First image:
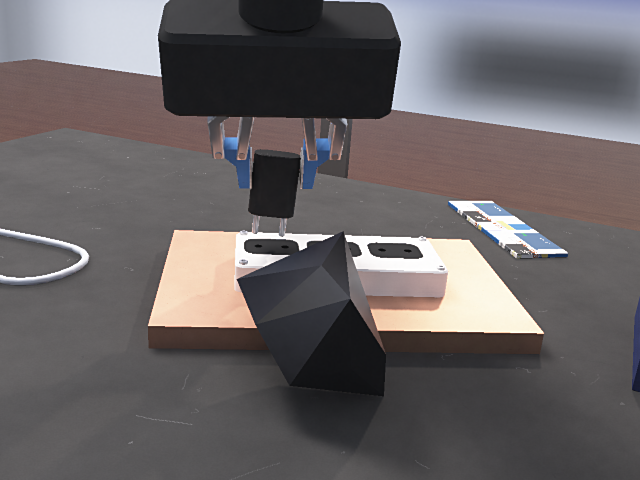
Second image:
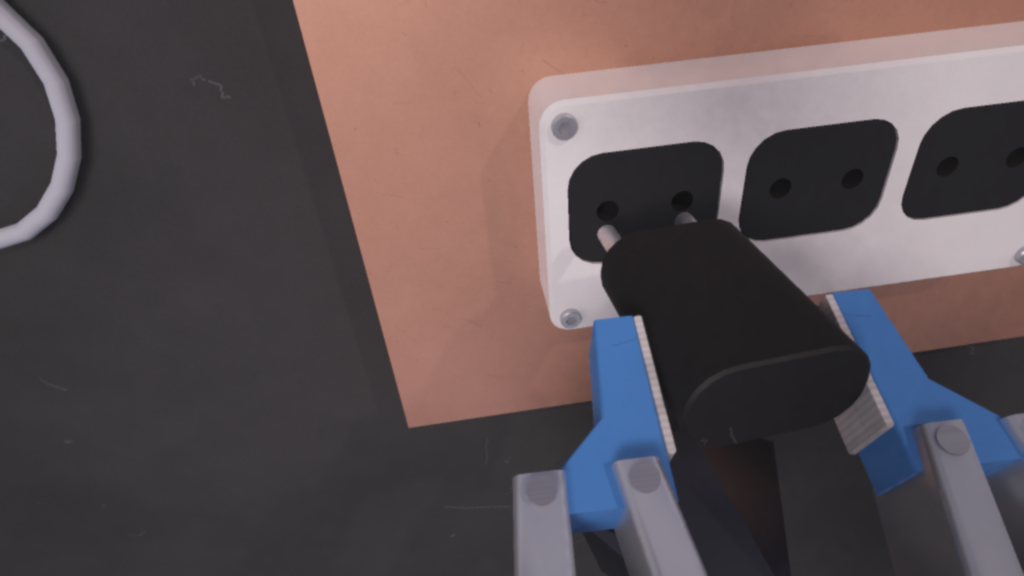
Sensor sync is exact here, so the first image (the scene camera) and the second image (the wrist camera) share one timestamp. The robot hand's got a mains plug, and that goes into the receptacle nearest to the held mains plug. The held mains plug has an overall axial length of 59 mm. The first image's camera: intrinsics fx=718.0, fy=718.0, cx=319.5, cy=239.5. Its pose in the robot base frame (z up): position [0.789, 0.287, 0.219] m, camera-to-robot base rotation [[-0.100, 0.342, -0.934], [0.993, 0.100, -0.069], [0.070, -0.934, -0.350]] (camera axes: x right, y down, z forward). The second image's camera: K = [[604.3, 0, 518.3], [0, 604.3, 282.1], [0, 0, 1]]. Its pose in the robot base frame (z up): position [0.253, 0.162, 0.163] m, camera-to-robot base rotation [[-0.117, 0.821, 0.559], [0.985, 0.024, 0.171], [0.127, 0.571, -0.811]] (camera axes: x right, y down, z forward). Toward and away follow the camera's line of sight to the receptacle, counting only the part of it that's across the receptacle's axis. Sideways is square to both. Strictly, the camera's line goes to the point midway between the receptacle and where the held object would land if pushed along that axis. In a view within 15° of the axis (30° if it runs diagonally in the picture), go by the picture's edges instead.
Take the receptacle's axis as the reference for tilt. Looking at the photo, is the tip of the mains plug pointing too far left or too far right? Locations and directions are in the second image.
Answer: It's pointing too far left.

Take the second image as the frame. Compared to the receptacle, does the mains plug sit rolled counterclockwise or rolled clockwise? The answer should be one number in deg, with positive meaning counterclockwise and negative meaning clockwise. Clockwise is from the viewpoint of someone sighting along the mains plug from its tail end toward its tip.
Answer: 0

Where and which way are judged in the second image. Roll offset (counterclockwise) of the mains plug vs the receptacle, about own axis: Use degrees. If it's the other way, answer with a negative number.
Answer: 0

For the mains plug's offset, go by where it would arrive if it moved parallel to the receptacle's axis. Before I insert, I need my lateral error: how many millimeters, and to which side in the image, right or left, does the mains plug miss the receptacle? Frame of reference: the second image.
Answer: 3 mm, left

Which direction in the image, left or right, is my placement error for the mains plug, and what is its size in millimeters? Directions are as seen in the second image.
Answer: Left, 3 mm

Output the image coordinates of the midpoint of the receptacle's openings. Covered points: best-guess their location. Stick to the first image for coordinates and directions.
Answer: (271, 246)

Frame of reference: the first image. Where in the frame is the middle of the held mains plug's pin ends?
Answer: (268, 234)

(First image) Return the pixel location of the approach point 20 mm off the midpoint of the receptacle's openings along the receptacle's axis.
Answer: (273, 219)

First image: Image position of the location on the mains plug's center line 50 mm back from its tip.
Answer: (276, 165)

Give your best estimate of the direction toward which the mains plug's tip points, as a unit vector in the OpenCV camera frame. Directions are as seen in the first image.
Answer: [-0.14, 0.93, 0.33]

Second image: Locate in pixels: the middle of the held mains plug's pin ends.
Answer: (644, 225)

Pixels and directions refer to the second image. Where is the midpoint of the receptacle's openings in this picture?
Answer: (645, 206)

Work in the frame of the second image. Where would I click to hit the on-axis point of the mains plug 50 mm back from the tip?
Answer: (751, 364)

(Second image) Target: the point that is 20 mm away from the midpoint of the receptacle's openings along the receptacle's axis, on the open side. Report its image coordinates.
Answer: (671, 248)

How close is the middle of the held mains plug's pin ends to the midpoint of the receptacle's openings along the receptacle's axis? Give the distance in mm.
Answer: 9 mm

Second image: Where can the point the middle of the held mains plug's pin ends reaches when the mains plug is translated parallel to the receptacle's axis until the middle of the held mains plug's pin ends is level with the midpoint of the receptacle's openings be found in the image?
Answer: (633, 207)

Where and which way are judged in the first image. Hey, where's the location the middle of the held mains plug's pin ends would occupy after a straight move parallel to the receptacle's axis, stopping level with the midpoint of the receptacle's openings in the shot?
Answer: (267, 246)

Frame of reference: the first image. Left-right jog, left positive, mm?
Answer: -3 mm

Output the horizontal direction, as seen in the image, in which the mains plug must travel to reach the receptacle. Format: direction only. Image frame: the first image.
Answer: right
